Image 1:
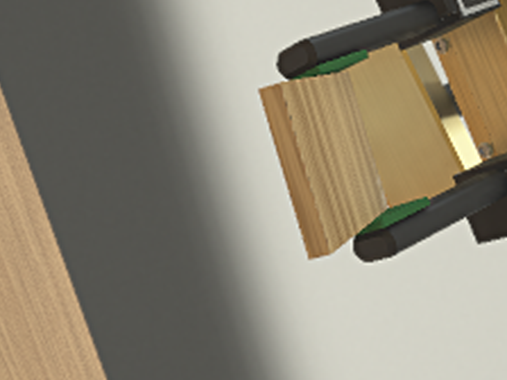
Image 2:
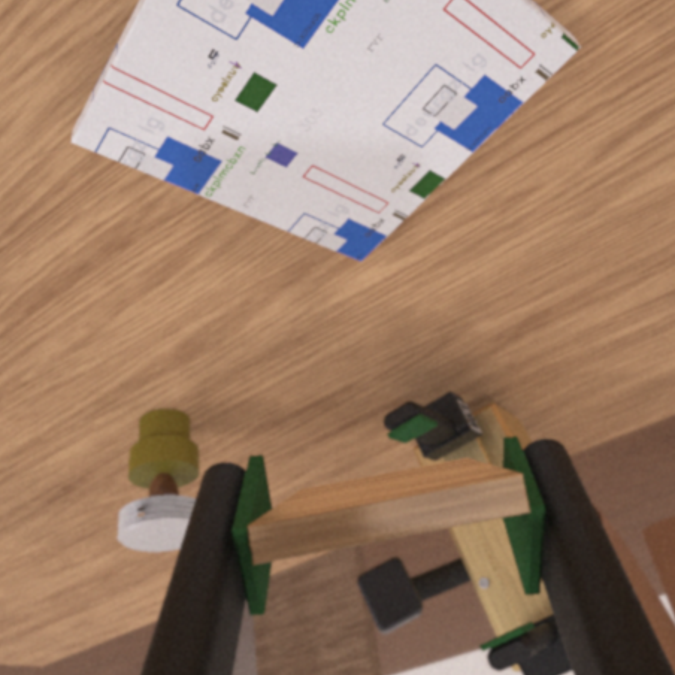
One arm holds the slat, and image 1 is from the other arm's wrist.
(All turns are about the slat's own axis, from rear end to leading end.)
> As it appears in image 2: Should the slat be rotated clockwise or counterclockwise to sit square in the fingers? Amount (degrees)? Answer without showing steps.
6° clockwise

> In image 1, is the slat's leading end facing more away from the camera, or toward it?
Toward
